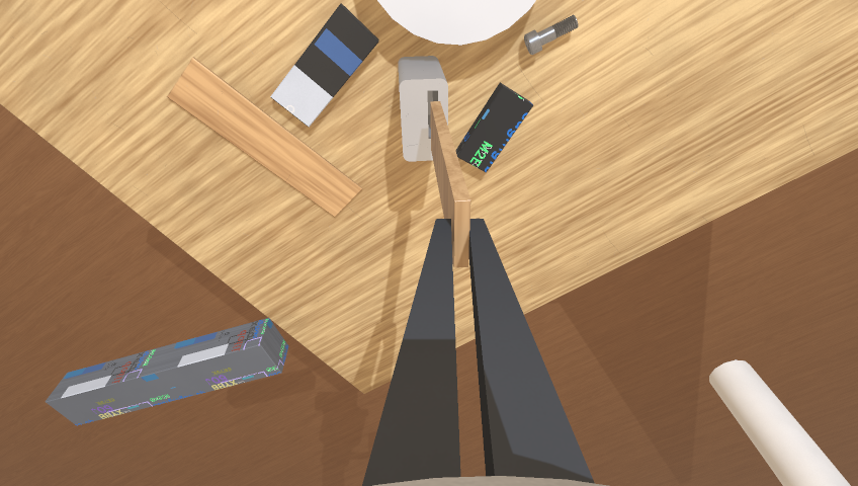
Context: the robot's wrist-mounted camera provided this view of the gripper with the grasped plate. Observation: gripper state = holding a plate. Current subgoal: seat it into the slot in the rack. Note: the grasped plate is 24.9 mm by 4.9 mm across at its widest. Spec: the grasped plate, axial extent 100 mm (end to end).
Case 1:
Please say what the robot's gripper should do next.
It's lined up and straight, so push it straight in.
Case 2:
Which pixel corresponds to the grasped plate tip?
[435, 126]
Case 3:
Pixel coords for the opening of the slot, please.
[433, 115]
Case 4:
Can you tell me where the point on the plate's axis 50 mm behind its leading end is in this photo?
[445, 168]
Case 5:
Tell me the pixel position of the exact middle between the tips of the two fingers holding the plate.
[459, 226]
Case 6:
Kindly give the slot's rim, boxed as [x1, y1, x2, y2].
[427, 90, 438, 138]
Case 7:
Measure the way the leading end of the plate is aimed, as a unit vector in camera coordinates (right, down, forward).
[-0.07, -0.56, 0.83]
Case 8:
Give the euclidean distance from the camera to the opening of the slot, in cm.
24.2 cm
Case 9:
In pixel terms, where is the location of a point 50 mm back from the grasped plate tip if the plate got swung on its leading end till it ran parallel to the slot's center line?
[445, 169]
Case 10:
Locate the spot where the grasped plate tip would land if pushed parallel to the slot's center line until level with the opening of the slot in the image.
[433, 115]
